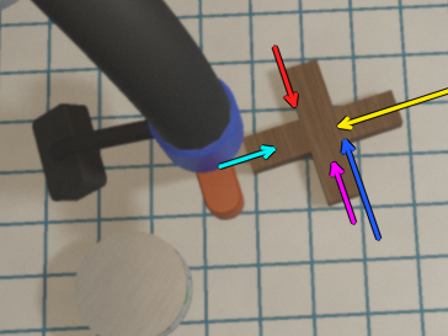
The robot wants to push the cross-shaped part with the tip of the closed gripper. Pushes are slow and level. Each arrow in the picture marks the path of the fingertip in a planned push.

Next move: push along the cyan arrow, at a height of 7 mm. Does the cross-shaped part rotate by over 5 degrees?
No.
